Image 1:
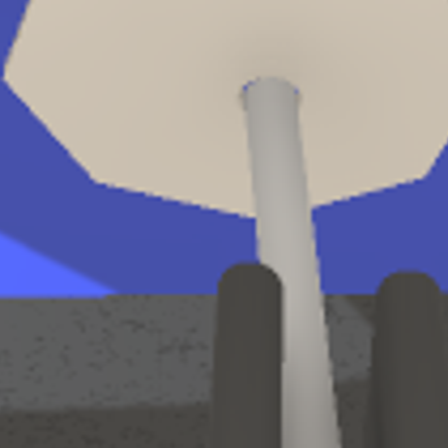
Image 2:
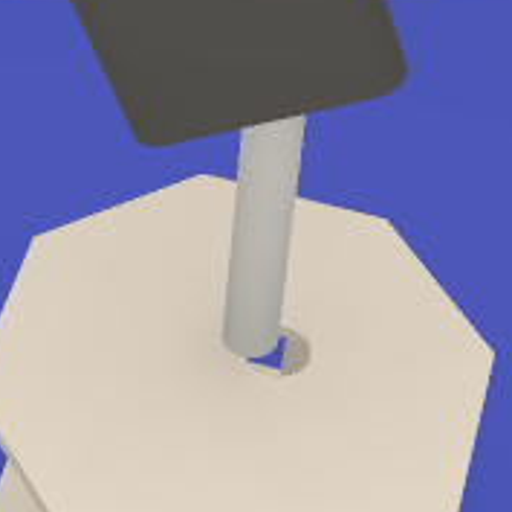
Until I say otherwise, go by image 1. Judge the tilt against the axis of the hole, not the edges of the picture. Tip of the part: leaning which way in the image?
Left

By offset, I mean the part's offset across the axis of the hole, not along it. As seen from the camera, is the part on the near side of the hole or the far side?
near

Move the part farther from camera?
Yes

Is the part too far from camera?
No
